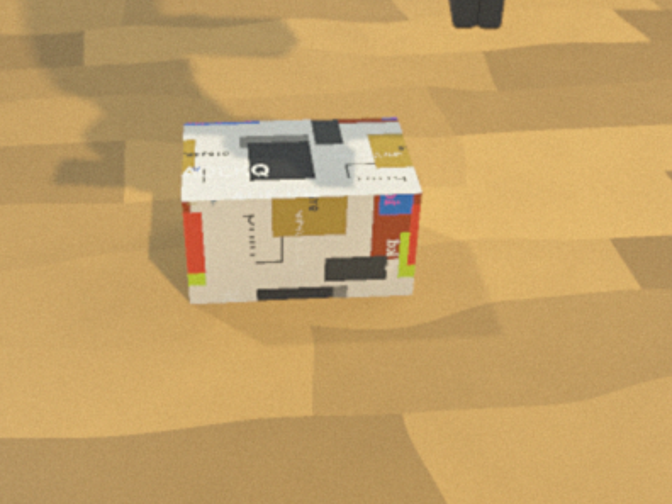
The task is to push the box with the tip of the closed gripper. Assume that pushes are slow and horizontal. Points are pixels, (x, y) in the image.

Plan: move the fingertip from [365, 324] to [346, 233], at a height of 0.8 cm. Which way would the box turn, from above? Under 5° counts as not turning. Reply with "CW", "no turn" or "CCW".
CCW
